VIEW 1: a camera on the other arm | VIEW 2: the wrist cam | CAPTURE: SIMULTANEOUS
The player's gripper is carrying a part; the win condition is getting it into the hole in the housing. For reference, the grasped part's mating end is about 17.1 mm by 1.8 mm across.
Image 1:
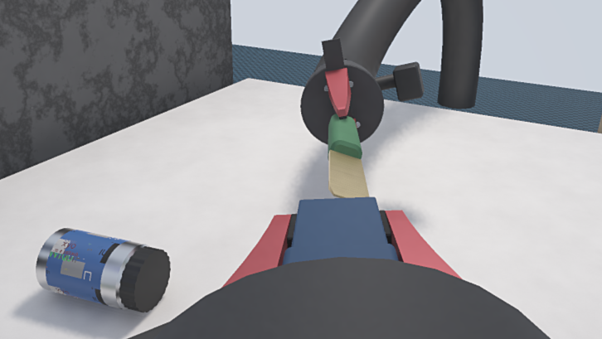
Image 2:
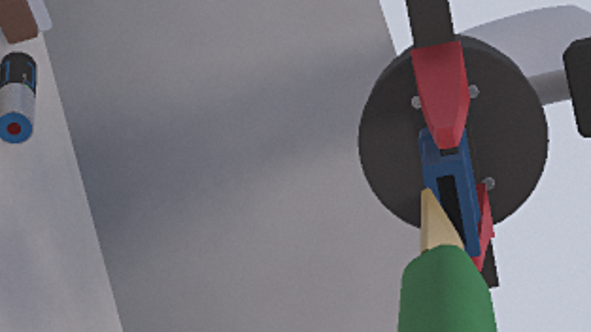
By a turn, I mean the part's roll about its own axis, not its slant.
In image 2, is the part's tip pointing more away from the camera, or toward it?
away

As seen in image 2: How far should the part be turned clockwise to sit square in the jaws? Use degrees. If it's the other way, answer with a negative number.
28

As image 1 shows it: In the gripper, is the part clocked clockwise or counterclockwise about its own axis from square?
clockwise

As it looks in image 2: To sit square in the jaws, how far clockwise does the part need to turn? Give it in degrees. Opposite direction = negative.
28
